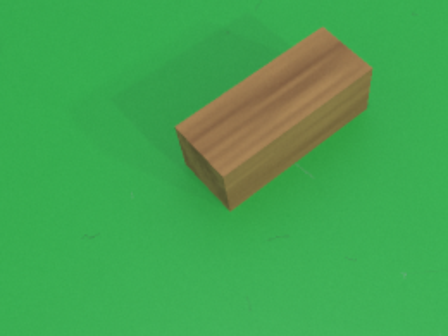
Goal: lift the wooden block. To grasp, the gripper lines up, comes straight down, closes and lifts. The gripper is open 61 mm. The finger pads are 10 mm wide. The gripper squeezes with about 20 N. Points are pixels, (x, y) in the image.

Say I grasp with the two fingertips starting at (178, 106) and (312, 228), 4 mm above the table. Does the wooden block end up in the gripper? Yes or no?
Yes
